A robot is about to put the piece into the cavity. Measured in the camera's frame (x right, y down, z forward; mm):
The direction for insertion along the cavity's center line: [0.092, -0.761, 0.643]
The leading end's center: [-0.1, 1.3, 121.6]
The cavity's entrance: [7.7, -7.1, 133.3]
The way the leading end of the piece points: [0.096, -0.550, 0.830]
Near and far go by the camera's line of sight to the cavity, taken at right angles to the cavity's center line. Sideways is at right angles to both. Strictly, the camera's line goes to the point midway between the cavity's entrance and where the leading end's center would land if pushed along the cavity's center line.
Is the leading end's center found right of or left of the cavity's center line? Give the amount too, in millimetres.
Left, 6.6 mm

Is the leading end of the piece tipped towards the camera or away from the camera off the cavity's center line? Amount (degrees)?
Away, 16 degrees

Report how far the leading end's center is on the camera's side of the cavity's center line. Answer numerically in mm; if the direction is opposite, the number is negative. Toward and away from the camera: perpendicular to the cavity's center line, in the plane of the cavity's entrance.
+3.3
